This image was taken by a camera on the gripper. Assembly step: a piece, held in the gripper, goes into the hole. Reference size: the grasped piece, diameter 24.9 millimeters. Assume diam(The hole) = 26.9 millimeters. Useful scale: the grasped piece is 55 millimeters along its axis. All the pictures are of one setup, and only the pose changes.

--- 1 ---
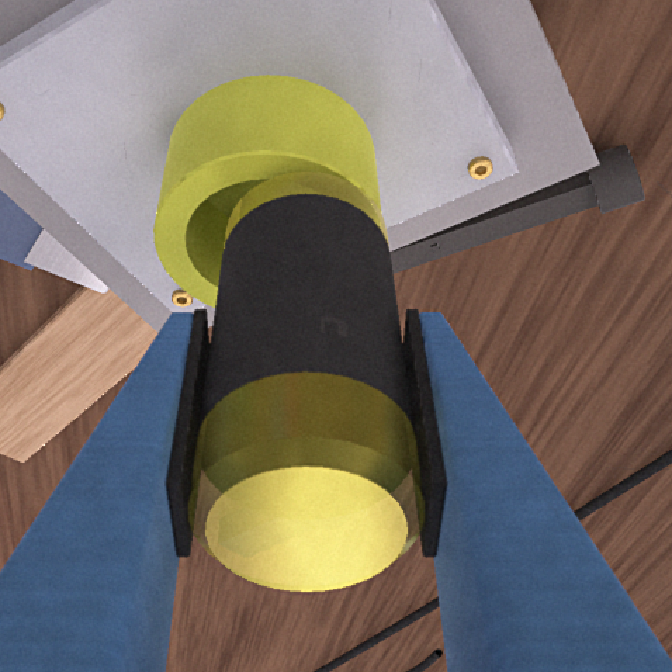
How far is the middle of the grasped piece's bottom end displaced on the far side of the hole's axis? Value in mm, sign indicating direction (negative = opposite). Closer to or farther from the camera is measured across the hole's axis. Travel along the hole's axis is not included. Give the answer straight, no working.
-3.9

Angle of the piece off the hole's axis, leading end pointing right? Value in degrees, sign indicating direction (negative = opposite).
0.6

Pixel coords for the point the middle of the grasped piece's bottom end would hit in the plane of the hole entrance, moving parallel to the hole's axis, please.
(306, 227)

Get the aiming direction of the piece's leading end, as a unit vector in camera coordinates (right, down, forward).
[0.00, -0.58, 0.81]

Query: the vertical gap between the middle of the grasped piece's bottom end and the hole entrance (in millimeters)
1.6

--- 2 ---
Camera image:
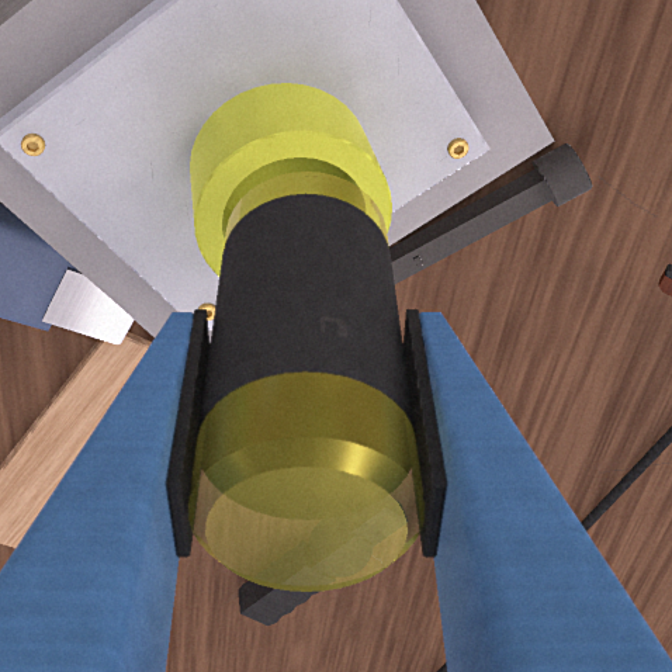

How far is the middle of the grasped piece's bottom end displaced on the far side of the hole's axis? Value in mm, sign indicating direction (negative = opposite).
-11.2

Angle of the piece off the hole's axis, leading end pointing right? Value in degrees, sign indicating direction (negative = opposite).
8.7

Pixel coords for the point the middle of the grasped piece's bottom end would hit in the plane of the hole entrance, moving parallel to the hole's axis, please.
(288, 169)

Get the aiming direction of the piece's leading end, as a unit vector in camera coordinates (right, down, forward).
[0.00, -0.58, 0.81]

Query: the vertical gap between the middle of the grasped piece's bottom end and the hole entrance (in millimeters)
21.0

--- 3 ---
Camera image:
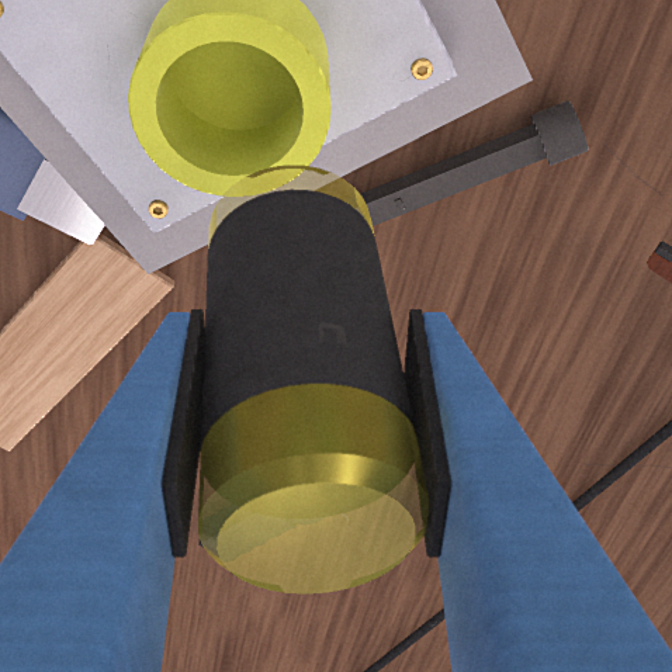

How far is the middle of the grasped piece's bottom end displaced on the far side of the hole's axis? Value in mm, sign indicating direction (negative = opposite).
2.8

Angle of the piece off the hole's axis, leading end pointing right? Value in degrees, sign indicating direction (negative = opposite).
-4.2

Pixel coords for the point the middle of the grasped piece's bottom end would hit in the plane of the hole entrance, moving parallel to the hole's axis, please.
(292, 132)

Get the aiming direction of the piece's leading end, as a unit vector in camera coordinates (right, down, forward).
[-0.07, -0.63, 0.77]

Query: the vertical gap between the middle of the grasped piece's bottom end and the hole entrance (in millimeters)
30.7

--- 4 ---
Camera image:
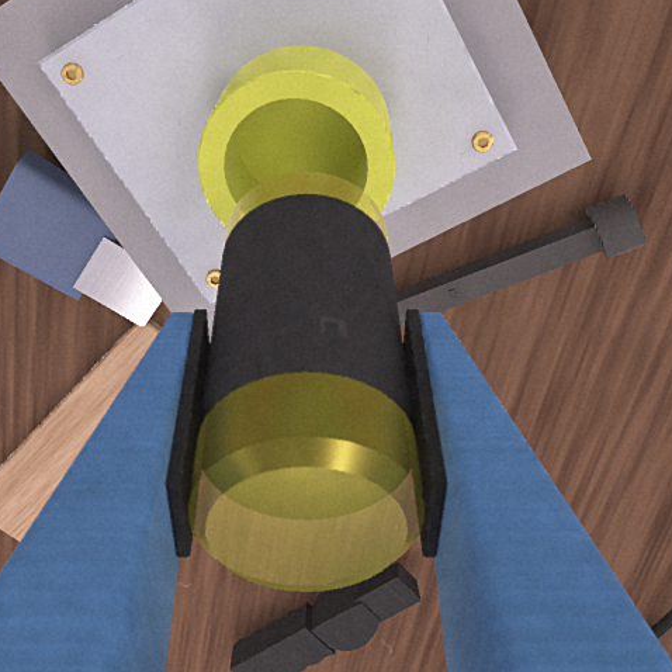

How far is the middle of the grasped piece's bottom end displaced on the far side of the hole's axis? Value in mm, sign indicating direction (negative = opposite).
0.2

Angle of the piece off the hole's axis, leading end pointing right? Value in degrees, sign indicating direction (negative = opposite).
-4.3

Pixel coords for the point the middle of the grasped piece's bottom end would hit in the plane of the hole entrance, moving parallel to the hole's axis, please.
(314, 172)

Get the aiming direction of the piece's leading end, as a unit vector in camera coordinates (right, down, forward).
[0.00, -0.58, 0.81]

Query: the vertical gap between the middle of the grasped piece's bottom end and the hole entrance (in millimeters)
27.6

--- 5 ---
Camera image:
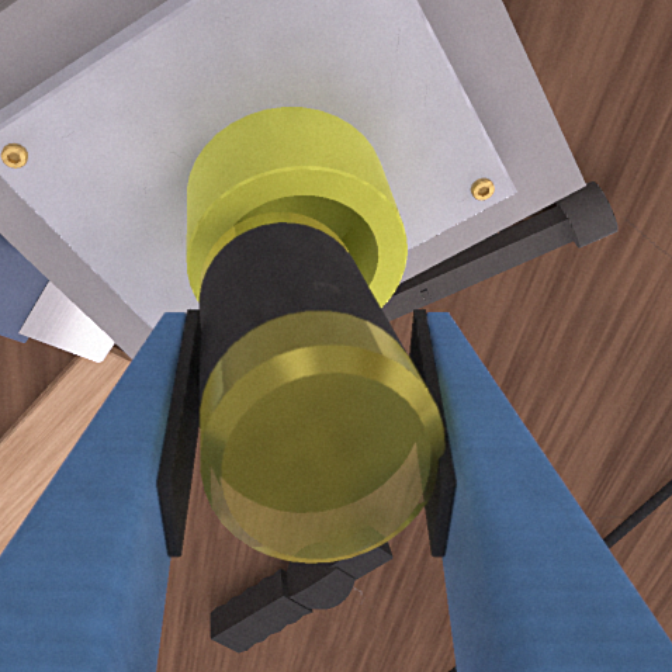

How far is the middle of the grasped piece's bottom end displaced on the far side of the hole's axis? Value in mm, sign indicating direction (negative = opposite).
-0.7

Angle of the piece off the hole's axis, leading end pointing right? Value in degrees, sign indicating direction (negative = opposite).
-2.9

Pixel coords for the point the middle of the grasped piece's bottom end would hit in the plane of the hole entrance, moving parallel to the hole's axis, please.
(274, 264)

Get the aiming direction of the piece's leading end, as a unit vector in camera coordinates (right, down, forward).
[-0.12, -0.30, 0.95]

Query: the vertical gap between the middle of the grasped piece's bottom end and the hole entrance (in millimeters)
5.3

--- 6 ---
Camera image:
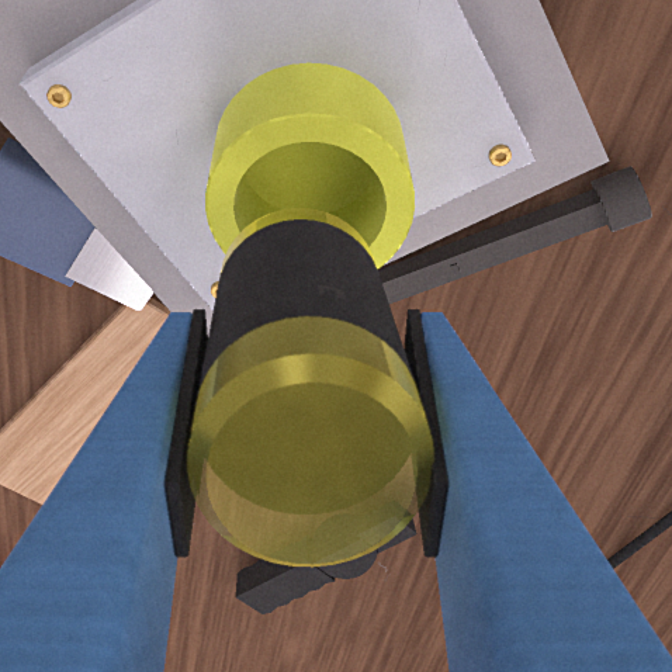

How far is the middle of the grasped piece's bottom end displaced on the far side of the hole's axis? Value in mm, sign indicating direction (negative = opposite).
2.0

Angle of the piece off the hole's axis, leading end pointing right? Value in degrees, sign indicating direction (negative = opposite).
-1.8

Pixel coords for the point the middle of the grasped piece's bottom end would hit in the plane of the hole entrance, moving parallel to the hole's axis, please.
(299, 219)

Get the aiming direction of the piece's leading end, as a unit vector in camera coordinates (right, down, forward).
[-0.03, -0.33, 0.94]

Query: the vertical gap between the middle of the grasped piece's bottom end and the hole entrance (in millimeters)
17.4

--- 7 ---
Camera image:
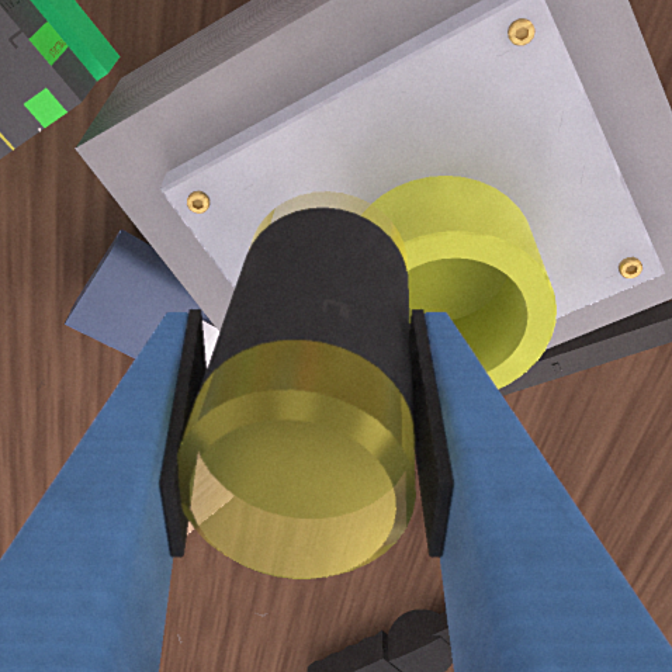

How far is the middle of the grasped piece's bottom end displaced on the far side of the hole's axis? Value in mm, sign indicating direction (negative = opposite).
-19.7

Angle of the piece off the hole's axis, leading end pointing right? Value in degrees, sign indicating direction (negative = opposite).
2.3

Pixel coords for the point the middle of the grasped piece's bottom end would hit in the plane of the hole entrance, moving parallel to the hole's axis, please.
(329, 235)

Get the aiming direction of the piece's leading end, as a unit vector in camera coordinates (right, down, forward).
[0.09, -0.44, 0.89]

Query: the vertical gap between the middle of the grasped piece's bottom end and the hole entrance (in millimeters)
7.4

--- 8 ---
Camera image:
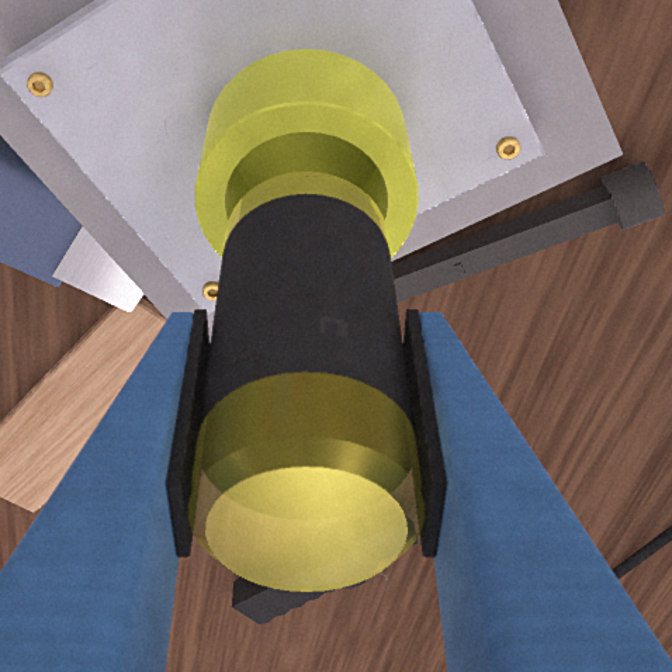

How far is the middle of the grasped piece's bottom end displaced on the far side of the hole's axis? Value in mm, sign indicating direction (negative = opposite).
0.0

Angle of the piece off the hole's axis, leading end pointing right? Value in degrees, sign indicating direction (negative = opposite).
0.0

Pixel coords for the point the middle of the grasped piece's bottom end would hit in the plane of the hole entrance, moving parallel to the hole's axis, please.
(306, 204)

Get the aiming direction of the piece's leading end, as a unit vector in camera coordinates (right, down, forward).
[0.00, -0.58, 0.81]

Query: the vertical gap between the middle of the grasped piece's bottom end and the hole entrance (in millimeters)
8.5
